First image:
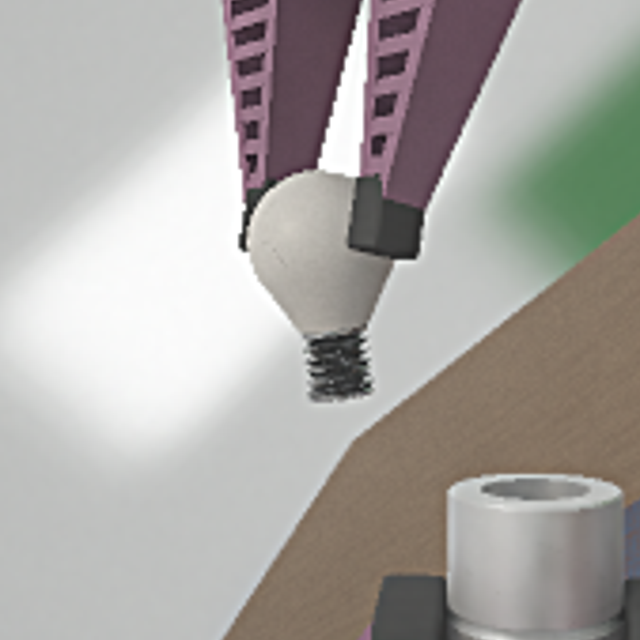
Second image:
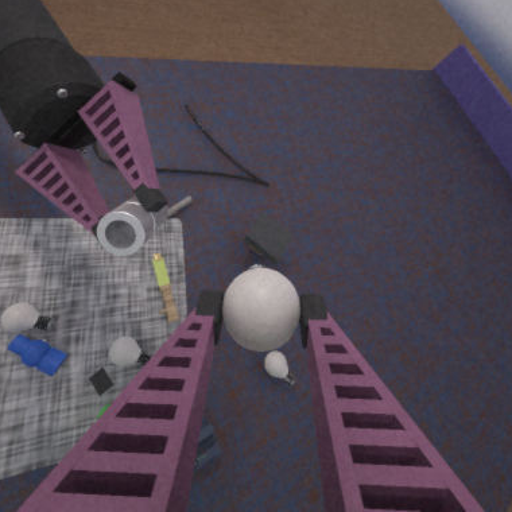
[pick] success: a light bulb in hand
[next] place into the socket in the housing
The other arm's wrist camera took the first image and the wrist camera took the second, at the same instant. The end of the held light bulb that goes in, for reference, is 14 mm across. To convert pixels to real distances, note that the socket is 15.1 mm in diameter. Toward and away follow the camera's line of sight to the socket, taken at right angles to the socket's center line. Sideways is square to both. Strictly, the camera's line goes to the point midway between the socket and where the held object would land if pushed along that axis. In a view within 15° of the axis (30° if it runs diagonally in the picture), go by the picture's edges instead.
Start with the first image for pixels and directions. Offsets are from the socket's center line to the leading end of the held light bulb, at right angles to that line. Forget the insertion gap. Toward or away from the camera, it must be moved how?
Toward the camera

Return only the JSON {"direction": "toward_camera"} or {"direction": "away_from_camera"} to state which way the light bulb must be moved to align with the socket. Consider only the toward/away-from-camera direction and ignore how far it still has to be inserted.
{"direction": "toward_camera"}

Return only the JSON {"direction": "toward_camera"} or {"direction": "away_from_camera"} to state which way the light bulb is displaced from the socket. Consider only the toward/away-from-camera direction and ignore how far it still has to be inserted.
{"direction": "away_from_camera"}

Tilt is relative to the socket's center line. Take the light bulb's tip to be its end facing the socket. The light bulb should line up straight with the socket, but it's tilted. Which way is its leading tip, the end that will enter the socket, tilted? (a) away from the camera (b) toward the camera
a

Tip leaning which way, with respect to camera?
Away from the camera.

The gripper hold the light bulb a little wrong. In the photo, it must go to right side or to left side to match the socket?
Right side

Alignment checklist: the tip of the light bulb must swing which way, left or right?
left

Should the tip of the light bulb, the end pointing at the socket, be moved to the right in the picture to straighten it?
No

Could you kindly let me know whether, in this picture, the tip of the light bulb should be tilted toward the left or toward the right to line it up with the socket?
The tip should be tilted toward the left.
